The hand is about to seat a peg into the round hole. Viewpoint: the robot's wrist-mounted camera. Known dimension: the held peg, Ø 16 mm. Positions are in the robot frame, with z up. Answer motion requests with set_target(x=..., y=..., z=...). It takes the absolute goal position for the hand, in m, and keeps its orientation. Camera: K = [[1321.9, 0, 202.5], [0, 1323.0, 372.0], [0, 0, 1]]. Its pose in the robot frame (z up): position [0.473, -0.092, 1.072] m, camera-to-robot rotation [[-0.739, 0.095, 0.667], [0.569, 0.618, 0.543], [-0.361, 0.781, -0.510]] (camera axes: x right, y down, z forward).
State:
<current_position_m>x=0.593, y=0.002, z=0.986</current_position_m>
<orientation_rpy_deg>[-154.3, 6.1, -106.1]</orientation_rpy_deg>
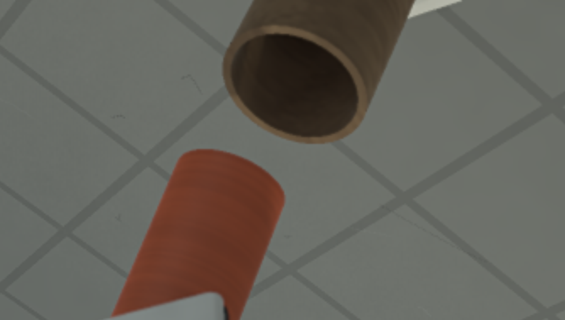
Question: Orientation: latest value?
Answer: [-154.3, 6.1, -106.1]

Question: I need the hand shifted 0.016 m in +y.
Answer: set_target(x=0.593, y=0.018, z=0.986)
